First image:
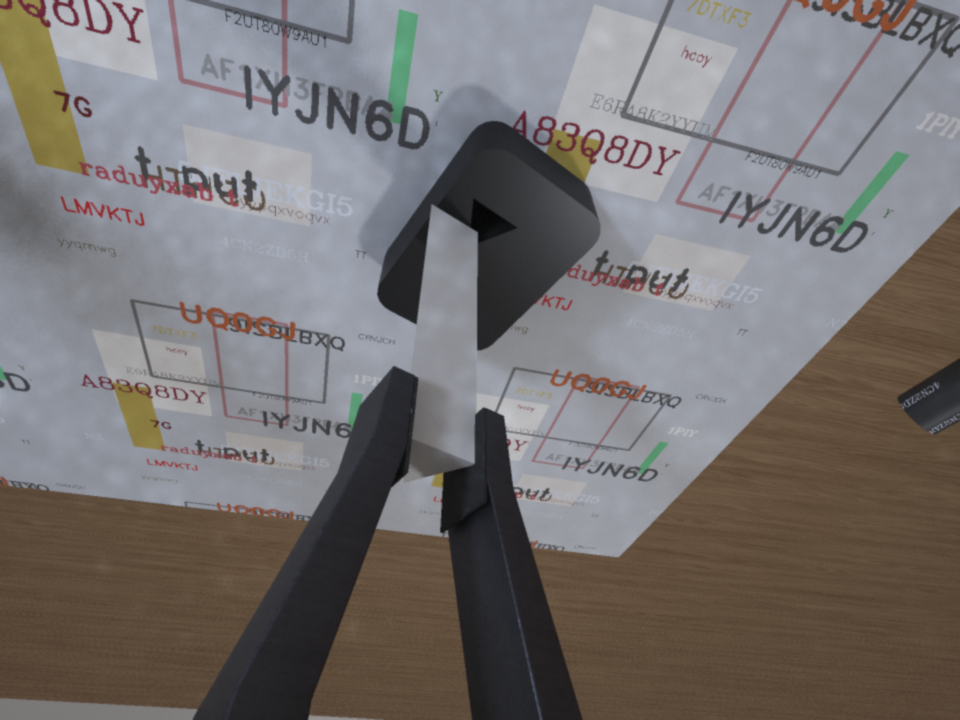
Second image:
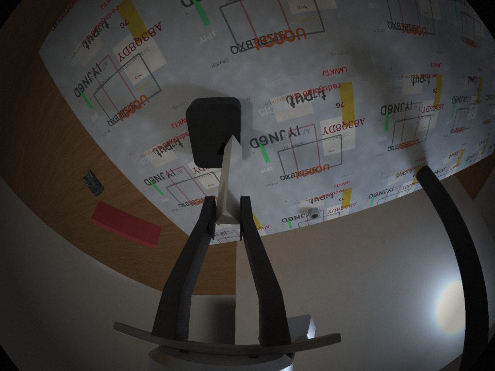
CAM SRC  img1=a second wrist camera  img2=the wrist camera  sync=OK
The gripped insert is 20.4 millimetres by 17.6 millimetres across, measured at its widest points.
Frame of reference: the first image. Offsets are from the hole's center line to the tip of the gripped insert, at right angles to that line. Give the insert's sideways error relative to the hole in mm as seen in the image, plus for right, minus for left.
-15.0 mm
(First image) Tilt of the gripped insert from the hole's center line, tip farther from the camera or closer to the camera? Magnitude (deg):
0.3° closer
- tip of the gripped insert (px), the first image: (446, 229)
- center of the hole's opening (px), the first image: (486, 225)
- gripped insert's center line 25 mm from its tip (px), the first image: (443, 269)
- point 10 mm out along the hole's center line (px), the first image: (486, 239)
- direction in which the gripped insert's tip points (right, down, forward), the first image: [0.00, -0.71, 0.70]
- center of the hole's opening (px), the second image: (224, 150)
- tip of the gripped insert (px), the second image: (233, 143)
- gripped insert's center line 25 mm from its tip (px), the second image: (232, 155)
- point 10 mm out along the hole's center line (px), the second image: (223, 155)
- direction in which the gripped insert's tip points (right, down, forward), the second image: [0.00, -0.71, 0.70]
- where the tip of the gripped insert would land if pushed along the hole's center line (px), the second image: (233, 143)
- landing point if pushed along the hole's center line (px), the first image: (446, 229)
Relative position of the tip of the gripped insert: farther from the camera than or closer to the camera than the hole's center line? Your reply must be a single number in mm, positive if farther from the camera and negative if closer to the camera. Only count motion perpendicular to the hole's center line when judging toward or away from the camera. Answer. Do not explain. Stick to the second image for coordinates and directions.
-11.9
